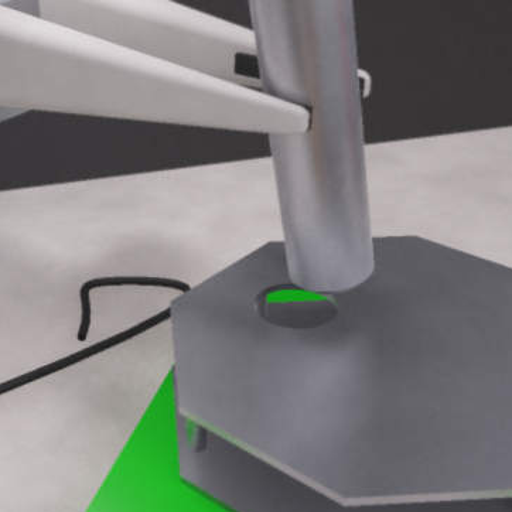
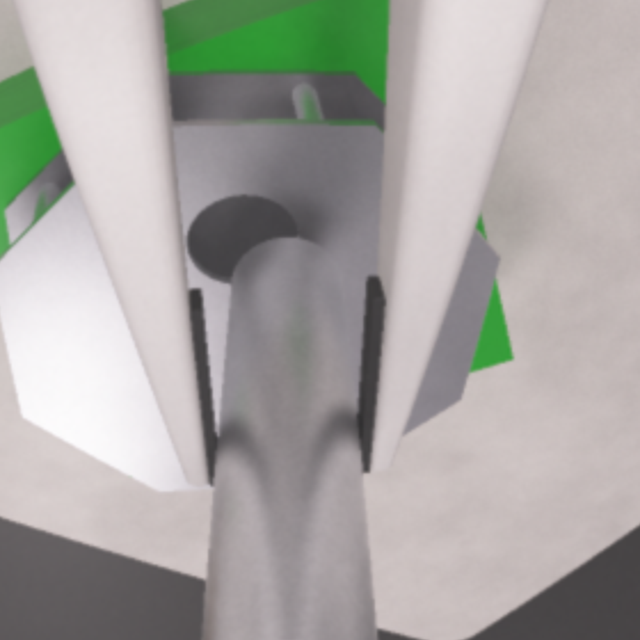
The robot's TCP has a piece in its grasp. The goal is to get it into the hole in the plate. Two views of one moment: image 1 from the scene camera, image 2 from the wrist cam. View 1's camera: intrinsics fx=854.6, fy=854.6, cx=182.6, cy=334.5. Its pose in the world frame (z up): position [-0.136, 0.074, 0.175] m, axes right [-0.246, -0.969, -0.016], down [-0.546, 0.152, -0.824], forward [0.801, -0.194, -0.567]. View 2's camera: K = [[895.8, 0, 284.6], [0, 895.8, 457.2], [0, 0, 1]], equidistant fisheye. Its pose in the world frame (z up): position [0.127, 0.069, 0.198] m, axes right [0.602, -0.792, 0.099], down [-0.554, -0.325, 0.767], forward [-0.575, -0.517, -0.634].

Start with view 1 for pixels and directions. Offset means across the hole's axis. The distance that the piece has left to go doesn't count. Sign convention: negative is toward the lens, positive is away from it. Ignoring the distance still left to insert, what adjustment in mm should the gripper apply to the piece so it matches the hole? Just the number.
-4.6
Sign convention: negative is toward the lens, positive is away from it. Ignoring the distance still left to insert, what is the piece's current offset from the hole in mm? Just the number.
4.6
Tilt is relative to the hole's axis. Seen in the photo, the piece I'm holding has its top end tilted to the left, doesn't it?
Yes
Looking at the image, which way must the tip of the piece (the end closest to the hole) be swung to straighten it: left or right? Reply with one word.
left
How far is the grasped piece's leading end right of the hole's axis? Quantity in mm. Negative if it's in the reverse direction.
8.8
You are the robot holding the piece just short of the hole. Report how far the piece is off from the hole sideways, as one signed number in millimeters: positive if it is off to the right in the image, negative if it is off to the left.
+8.8 mm
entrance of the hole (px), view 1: [296, 305]
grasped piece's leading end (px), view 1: [331, 275]
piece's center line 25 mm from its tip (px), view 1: [322, 190]
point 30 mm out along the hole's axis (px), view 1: [303, 202]
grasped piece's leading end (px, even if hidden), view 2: [287, 281]
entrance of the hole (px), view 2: [242, 241]
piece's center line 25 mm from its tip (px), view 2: [287, 353]
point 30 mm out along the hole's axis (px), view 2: [253, 341]
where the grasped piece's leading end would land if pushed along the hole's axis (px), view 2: [283, 260]
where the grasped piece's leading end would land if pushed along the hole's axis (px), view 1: [329, 298]
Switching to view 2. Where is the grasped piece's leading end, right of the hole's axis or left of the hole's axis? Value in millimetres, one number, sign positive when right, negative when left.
7.8
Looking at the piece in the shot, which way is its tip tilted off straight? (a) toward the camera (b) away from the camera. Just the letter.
b
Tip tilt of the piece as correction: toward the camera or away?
As correction, the tip should be tilted 9° toward the camera.
